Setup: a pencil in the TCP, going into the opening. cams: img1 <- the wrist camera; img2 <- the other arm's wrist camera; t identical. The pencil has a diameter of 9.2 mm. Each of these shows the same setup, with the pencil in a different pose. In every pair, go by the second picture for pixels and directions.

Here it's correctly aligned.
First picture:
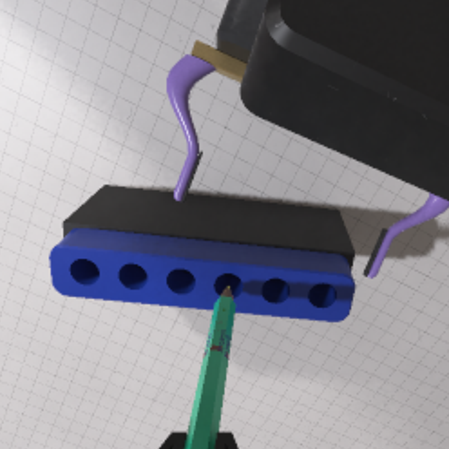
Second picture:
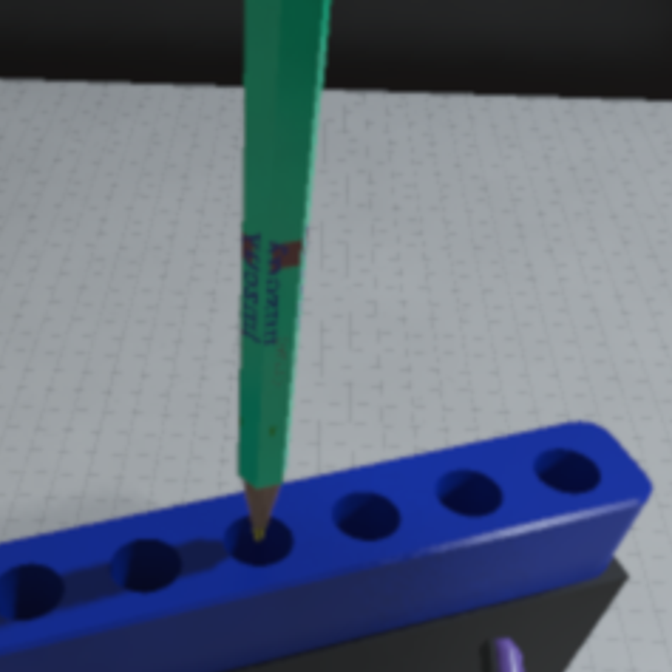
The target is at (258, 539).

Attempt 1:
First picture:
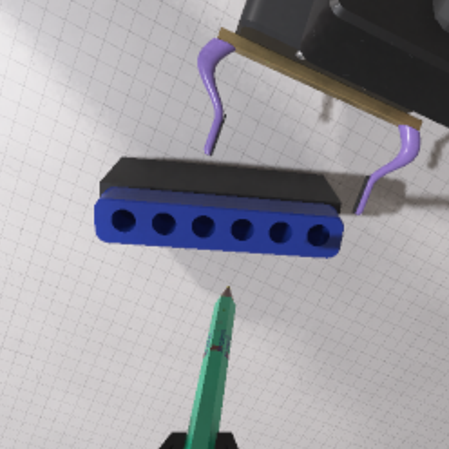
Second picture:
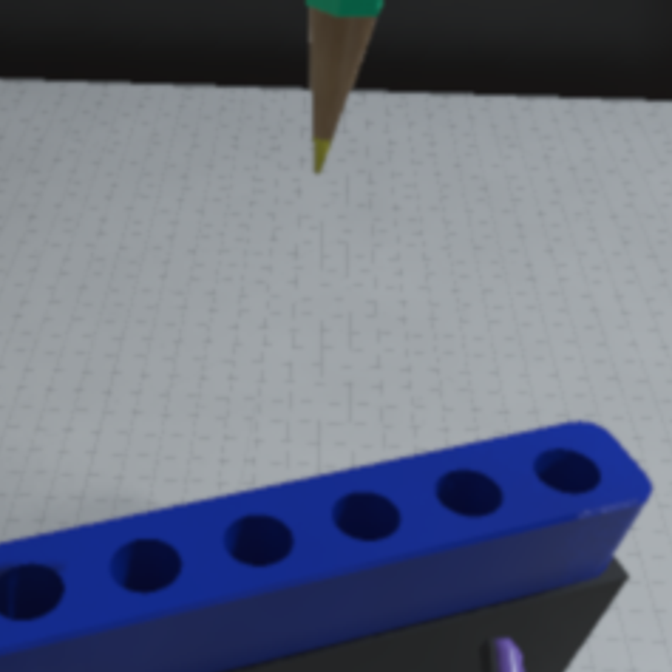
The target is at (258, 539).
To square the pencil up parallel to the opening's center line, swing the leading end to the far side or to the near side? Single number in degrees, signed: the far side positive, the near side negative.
2

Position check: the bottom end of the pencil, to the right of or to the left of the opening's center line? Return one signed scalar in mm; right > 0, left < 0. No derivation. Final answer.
5
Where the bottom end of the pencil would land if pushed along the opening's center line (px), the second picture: (285, 511)

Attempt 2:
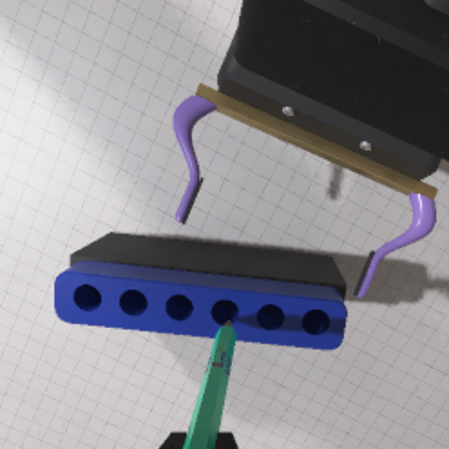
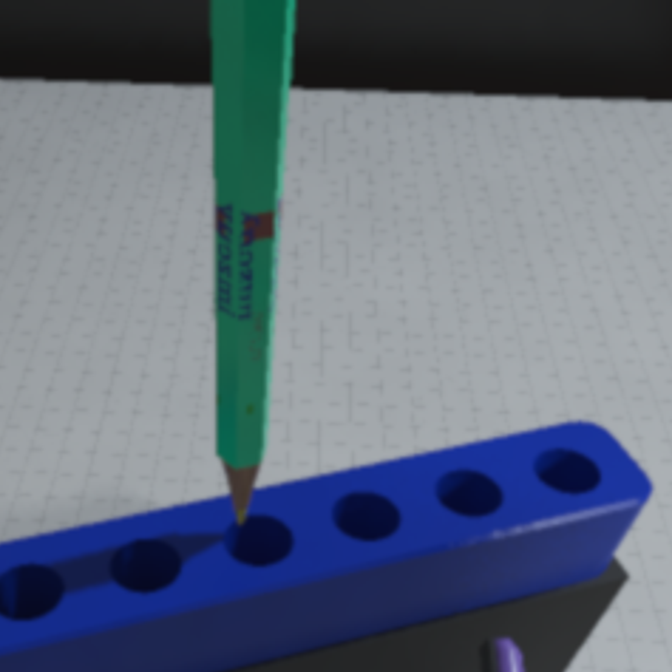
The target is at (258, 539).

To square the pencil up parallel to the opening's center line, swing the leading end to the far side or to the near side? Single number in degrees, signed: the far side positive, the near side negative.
0

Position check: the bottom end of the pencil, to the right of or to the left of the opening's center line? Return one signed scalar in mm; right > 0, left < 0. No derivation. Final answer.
-4
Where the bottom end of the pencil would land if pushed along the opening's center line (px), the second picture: (239, 531)

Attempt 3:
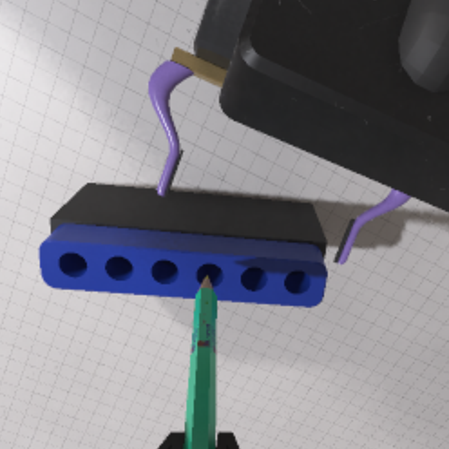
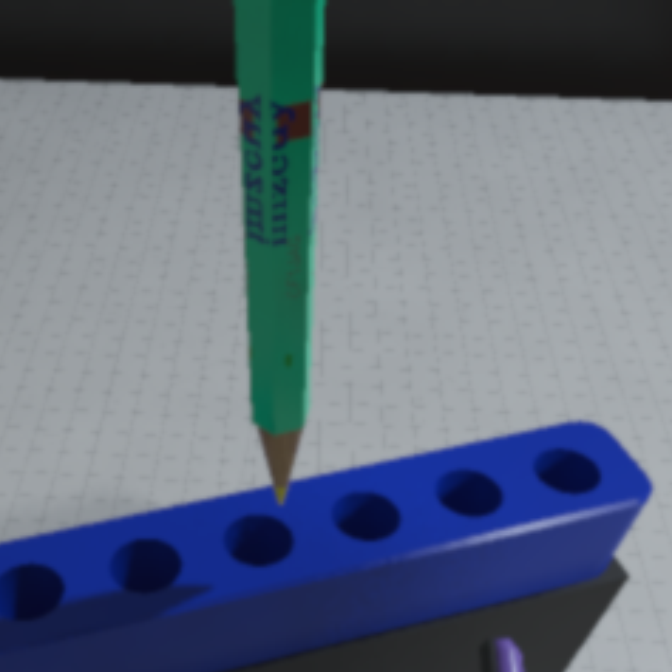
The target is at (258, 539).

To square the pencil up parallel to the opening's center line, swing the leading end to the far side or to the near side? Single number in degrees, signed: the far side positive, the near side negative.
1

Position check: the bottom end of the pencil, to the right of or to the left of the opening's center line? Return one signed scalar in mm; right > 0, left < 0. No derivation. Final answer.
3
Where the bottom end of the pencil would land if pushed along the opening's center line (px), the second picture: (274, 569)
